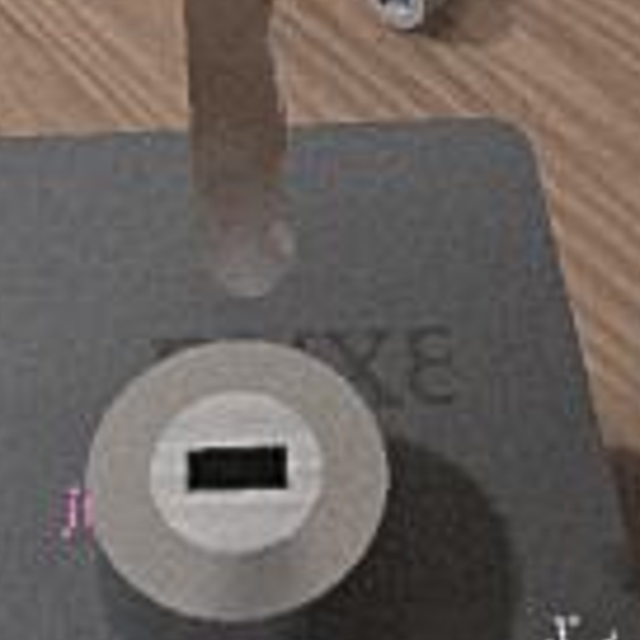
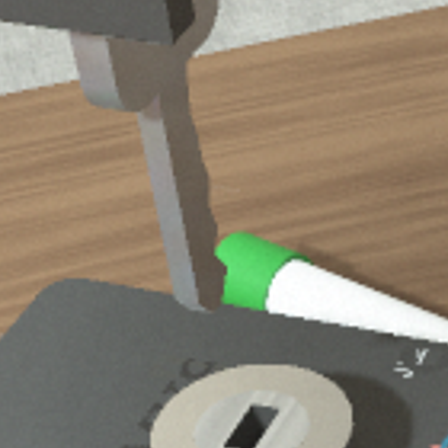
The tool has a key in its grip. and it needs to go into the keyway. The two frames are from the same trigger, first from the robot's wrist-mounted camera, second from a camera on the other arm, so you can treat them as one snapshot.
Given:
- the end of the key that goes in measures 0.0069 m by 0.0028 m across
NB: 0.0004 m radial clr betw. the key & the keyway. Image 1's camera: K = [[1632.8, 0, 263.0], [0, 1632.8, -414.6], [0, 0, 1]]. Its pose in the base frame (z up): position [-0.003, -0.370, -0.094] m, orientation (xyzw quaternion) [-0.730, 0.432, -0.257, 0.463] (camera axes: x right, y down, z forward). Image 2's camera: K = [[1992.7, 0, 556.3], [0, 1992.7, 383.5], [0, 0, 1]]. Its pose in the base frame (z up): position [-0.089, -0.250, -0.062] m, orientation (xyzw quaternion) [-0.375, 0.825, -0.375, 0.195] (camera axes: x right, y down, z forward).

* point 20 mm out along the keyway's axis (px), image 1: [227, 277]
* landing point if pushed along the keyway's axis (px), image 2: [227, 414]
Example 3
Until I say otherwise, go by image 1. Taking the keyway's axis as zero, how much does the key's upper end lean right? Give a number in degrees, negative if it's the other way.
0
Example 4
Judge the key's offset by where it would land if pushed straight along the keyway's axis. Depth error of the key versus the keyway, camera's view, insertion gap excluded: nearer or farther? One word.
farther
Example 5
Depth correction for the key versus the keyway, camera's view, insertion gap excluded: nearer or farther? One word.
nearer
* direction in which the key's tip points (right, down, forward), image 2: [0.04, 0.77, 0.64]
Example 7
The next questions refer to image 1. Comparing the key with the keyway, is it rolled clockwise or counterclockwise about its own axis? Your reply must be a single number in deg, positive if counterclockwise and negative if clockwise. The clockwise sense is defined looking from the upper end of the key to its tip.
0
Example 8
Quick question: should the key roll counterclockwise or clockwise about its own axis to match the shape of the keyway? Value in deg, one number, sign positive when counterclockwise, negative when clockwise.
0
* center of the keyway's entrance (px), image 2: [251, 428]
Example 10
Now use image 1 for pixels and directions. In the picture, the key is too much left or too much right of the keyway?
Too much right
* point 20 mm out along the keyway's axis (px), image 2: [225, 284]
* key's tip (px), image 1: [247, 280]
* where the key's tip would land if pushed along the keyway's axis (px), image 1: [253, 423]
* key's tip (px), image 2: [206, 305]
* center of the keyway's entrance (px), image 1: [236, 468]
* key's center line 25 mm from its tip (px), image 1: [237, 9]
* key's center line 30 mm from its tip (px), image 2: [158, 62]
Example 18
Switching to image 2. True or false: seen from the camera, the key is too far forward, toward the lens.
False
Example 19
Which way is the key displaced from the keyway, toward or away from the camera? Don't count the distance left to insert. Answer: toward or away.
away
